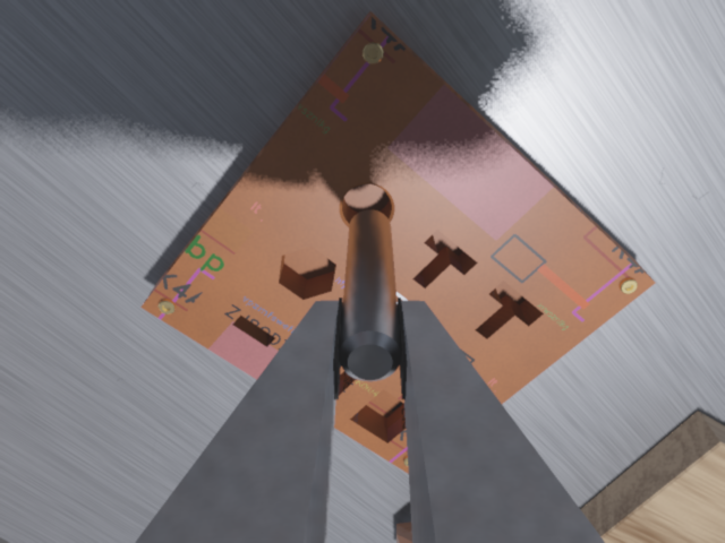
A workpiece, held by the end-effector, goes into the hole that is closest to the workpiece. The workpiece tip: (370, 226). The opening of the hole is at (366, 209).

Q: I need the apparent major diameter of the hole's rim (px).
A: 50 px

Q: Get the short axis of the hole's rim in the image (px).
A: 46 px

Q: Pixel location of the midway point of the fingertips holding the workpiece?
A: (370, 314)

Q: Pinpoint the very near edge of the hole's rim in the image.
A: (367, 185)

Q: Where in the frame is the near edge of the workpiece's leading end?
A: (370, 213)

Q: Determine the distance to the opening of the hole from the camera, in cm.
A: 14.7 cm

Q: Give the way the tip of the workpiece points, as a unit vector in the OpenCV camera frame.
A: [0.00, -0.48, 0.88]

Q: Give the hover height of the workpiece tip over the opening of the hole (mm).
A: 12.1 mm

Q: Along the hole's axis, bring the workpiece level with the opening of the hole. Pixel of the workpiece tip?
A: (370, 207)

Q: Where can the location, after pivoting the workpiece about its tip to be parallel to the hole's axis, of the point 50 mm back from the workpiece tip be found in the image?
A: (370, 354)

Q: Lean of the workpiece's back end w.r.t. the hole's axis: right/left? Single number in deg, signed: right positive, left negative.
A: 0

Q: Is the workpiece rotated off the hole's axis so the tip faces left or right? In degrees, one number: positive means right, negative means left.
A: 0

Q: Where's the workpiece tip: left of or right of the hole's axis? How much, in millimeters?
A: Right, 0.8 mm

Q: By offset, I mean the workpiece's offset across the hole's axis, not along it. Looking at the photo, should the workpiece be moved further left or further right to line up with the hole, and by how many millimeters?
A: Further left, 0.8 mm

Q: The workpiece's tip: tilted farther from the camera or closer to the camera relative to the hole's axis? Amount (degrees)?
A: 0 degrees

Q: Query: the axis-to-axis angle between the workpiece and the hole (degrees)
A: 0 degrees
